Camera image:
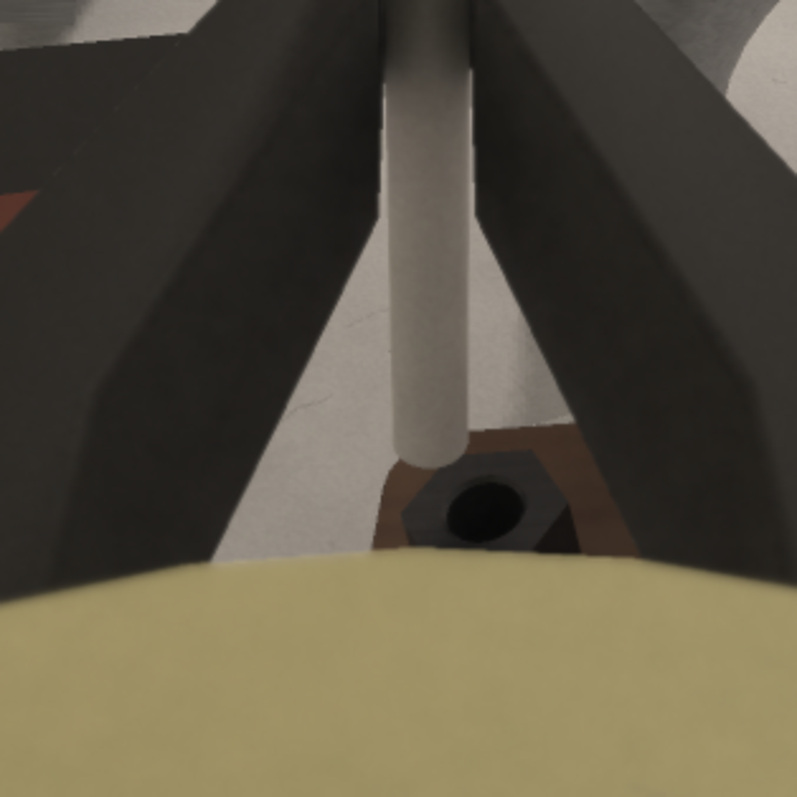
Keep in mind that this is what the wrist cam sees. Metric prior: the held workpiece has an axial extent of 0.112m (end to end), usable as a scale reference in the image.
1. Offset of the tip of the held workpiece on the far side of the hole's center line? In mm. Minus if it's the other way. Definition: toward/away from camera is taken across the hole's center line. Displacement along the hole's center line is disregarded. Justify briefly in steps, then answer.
Tip at [430, 440], hole at [483, 508]
Gap along the axis ≈ 7.2 mm
Pushed straight in, it lands at [445, 493]
Its miss has a component of 25.7 px to the far side
Scale that way ≈ 7.43 px/mm
Offset = 25.7 / 7.43 = 3.5 mm
So: 3.5
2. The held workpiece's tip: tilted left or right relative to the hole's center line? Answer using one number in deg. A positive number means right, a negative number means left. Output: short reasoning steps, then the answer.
Tip at [430, 440]
30 mm back along its center line: [428, 190]
If it were straight, that would be at [360, 198]
The difference has a component of 67.5 px right
At about 11.09 px/mm, that's 67.5 / 11.09 = 6.1 mm
Its tail end leans asin(6.1 / 30) = 12° that way, so its tip points left
So: -12
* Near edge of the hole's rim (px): [491, 536]
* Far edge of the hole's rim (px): [475, 481]
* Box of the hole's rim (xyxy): [445, 478, 521, 539]
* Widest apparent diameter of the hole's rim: 78 px
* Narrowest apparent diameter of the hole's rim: 57 px
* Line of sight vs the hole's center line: 45°
